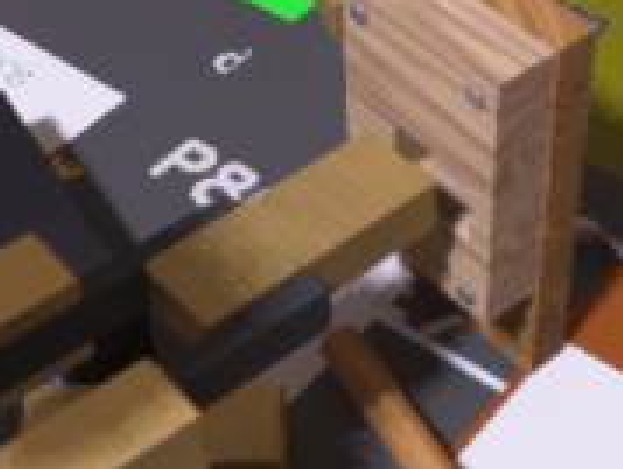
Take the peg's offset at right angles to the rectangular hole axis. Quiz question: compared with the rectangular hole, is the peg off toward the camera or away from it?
Toward it
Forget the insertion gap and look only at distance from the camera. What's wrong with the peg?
Too close to the camera.
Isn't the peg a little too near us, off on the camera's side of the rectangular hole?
Yes
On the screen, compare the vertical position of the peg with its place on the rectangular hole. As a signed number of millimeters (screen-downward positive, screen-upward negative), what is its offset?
-3.3 mm
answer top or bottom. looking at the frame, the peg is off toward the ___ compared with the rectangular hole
top
